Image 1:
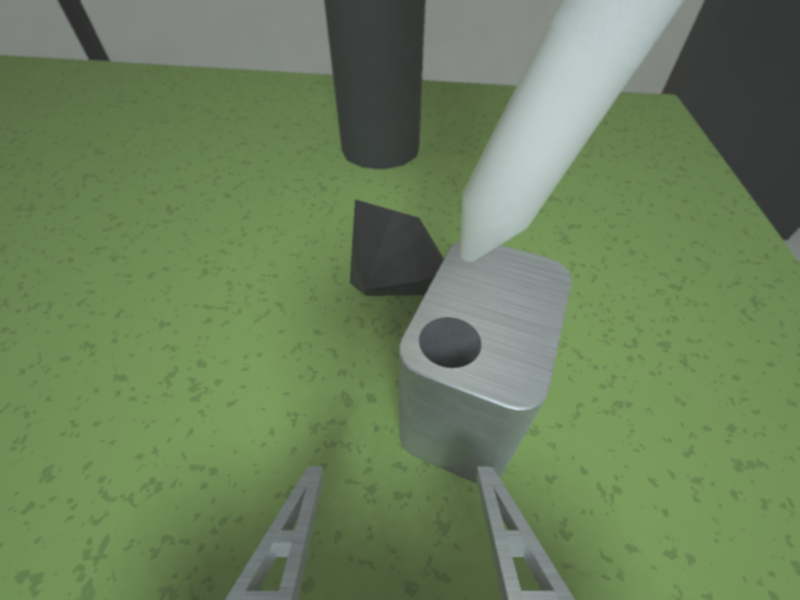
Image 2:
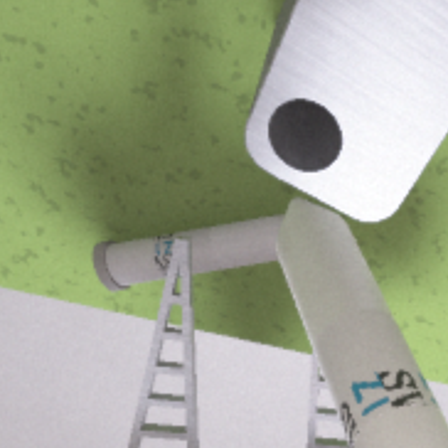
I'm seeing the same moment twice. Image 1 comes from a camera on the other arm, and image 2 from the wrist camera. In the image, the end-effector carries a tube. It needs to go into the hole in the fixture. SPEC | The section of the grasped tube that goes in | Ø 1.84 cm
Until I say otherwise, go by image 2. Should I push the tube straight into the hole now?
Not yet. Tilt the tube's tail end 18.5° left and 6.0° to the far side, pivoting on its tip. Move the tube 2 mm to the far side. Then guide it straight in.
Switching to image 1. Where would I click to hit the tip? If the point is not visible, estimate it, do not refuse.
x=466, y=256
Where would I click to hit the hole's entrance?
x=450, y=341
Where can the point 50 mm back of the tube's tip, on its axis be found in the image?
x=580, y=65
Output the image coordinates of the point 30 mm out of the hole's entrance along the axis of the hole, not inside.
x=459, y=280
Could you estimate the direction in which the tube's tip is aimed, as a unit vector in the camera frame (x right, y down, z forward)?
[-0.33, 0.66, 0.67]
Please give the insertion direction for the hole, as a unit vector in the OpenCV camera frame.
[0.00, 0.67, 0.75]
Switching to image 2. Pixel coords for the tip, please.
x=297, y=206
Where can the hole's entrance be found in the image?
x=305, y=137
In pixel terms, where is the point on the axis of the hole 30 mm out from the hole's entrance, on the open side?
x=295, y=195
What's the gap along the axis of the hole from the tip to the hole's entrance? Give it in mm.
38 mm
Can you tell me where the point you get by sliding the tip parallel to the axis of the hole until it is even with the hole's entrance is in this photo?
x=310, y=131
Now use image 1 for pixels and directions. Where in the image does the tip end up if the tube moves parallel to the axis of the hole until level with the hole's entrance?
x=453, y=337
